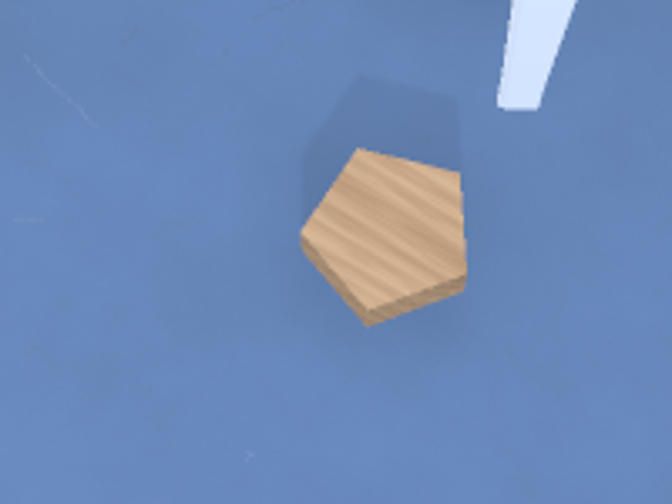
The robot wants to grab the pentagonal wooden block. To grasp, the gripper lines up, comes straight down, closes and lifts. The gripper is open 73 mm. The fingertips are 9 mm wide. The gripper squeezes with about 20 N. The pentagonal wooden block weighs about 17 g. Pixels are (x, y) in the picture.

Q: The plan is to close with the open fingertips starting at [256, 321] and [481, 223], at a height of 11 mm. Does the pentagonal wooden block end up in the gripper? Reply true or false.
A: true
